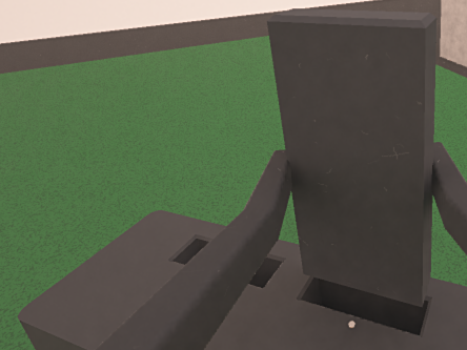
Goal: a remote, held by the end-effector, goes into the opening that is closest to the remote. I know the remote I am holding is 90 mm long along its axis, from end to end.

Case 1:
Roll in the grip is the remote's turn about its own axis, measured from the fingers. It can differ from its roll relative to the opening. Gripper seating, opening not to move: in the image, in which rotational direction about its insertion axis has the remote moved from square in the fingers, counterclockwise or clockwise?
Clockwise

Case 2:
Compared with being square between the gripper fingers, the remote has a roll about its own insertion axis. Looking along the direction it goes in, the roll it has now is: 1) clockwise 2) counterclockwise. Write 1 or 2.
1
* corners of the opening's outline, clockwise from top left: [317, 269], [428, 299], [419, 333], [299, 297]

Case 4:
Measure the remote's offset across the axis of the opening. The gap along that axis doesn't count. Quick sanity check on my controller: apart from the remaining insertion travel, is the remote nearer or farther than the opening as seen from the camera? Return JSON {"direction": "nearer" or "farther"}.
{"direction": "farther"}

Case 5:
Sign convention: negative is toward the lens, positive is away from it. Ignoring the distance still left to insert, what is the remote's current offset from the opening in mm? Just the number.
2.2
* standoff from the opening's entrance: 6.4 mm
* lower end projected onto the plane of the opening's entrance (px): [367, 292]

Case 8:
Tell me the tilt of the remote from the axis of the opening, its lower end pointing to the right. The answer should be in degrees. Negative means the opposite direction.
0
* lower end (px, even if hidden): [366, 278]

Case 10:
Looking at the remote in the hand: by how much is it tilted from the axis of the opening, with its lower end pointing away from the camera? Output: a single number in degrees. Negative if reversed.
0
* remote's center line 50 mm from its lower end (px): [358, 150]
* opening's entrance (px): [363, 298]
